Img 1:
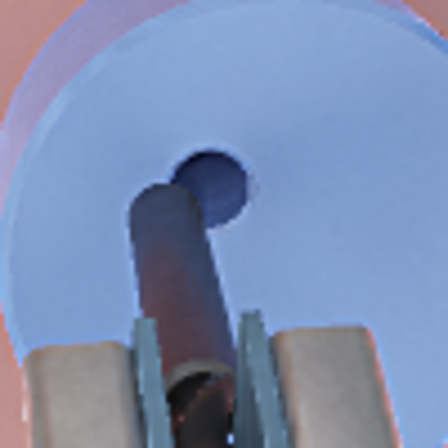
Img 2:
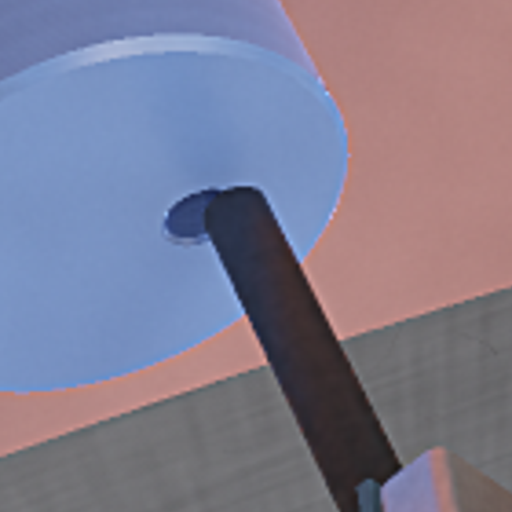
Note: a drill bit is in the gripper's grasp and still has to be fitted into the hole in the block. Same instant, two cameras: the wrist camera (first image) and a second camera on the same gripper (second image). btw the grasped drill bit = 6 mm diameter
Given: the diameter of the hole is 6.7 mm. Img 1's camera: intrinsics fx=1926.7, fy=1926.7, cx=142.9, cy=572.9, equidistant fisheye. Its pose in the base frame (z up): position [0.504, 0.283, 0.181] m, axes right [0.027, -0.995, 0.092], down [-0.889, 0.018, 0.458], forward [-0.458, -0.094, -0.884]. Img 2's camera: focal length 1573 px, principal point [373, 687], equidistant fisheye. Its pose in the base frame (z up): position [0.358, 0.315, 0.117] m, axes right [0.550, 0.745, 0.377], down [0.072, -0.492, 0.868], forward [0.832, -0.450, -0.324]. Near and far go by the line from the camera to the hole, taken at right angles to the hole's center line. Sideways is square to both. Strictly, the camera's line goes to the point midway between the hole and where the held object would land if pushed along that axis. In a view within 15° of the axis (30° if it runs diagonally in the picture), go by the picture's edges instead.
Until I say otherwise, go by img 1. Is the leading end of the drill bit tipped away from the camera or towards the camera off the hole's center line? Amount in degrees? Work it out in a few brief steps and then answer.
If it were straight, the drill bit would be seen about 18° from end-on
It's seen about 19° from end-on
Its rear end leans 19 - 18 = 1° away from the camera, so its leading end points towards the camera
Answer: towards, 1 degree

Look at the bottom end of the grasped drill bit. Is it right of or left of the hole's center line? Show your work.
Leading end at [164, 215], hole at [210, 191]
Gap along the axis ≈ 2.5 mm
Pushed straight in, it lands at [161, 207]
Its miss has a component of 51.2 px left
Scale that way ≈ 12.16 px/mm
Offset = 51.2 / 12.16 = 4.2 mm
Answer: left
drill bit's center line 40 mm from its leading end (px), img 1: [205, 424]
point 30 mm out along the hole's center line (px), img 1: [265, 313]
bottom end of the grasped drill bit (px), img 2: [232, 206]
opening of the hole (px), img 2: [201, 217]
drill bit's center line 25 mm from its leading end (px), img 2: [337, 419]
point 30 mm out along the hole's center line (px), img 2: [320, 484]
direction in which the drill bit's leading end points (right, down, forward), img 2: [-0.38, -0.85, 0.37]
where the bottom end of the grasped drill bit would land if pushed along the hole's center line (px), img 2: [222, 186]
